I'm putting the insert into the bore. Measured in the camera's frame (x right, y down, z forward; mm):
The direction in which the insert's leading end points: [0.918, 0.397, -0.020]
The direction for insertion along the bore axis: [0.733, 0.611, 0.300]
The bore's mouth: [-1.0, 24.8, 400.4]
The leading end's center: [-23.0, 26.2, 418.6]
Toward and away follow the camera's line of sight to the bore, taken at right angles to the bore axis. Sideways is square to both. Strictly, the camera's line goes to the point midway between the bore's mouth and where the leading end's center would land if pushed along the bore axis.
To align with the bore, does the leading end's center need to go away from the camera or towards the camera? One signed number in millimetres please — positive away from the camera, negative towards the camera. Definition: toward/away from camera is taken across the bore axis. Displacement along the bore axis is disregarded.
-23

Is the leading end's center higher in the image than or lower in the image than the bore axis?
lower

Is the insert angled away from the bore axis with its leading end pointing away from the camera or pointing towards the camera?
towards

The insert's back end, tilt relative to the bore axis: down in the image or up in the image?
down
